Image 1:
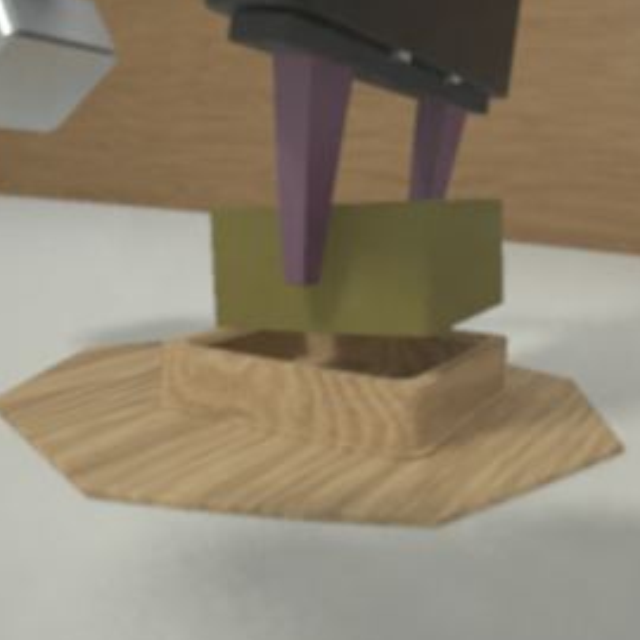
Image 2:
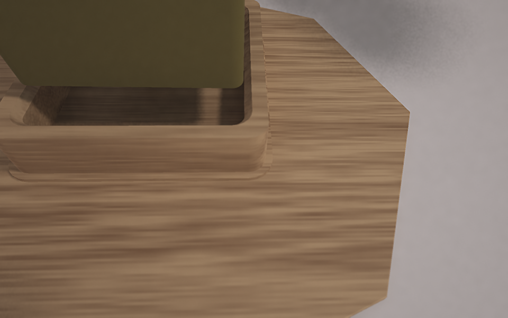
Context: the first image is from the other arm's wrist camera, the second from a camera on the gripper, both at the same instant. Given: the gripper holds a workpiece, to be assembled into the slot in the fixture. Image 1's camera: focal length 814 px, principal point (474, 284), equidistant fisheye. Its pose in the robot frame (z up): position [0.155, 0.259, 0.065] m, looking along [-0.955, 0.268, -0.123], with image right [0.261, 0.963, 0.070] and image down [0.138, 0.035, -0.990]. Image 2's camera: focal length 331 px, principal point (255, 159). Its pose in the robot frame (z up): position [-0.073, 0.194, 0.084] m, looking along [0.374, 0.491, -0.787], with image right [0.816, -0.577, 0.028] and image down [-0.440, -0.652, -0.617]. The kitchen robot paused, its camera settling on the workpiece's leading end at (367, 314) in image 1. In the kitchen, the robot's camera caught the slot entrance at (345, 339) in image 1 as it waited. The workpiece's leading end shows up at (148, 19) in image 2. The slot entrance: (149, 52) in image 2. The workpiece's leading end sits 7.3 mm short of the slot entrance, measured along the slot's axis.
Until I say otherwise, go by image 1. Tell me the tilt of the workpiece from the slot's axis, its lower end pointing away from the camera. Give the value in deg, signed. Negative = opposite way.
-2
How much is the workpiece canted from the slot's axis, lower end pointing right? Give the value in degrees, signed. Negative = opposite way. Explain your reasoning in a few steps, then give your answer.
Lower end at (367, 314)
20 mm back along its center line: (364, 234)
If it were straight, that would be at (372, 234)
The difference has a component of 7.2 px left
At about 4.02 px/mm, that's 7.2 / 4.02 = 1.8 mm
Its tail end leans asin(1.8 / 20) = 5° that way, so its lower end points right
=> 5
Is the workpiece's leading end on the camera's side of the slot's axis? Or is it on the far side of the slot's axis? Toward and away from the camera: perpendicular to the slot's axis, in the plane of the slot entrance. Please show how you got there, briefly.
Image 1: lower end at (367, 314), slot at (345, 339)
Image 2: lower end at (148, 19), slot at (149, 52)
Let g be the gap along the axis, d the offset away from image 1's camera, and s the offset to the right in image 1
s ≈ 5.4 mm
In image 1 it looks 6.6 mm out along the axis: 0.98 g + 0.2 d = 6.6
In image 2 it looks 2.0 mm across the axis (right is positive): -0.99 d - 0.15 s = 2.0
Solving: g = 7.3 mm, d = -2.8 mm
=> camera's side
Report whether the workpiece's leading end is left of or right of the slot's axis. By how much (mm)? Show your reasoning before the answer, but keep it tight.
Lower end at (367, 314), slot at (345, 339)
Gap along the axis ≈ 7.3 mm
Pushed straight in, it lands at (366, 343)
Its miss has a component of 21.2 px right
Scale that way ≈ 3.93 px/mm
Offset = 21.2 / 3.93 = 5.4 mm
=> right, 5.4 mm
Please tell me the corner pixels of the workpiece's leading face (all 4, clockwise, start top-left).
(210, 327), (323, 298), (506, 302), (431, 337)
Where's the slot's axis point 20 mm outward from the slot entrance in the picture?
(349, 261)
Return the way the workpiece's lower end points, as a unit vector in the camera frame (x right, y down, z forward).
[0.02, 0.99, 0.11]
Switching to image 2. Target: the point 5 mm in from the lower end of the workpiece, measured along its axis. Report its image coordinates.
(144, 3)
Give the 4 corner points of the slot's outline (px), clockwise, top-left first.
(81, 4), (243, 6), (244, 119), (13, 120)
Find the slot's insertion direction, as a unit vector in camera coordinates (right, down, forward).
[-0.03, 0.62, 0.79]
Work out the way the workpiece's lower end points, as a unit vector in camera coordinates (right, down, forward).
[-0.04, 0.54, 0.84]
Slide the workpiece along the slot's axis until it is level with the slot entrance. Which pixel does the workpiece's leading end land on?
(153, 41)
